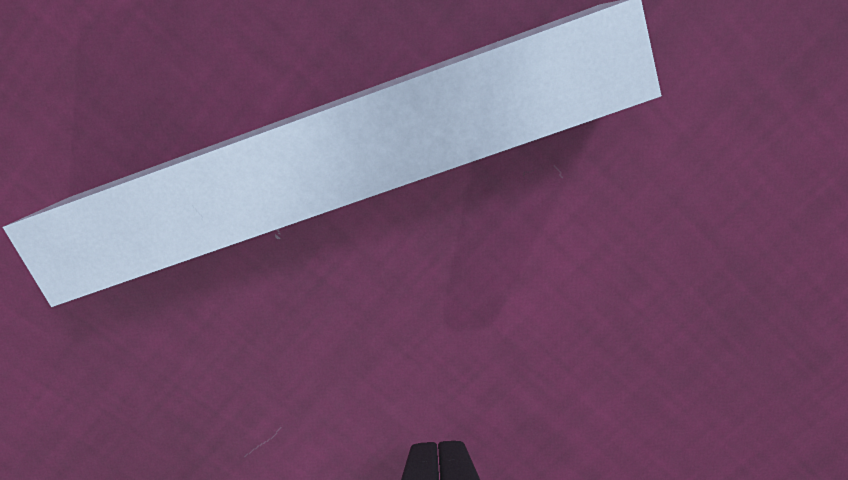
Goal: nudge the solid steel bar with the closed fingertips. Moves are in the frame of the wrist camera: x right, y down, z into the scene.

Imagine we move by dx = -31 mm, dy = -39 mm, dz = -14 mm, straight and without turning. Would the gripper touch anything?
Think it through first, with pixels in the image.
Path of the gripper's tip: [437, 451] to [289, 286]
Height above the table: 16 mm to 16 mm
Nothing is in the way.
Answer: No.

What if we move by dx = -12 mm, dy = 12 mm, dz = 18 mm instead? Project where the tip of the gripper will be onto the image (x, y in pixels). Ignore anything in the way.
[388, 473]
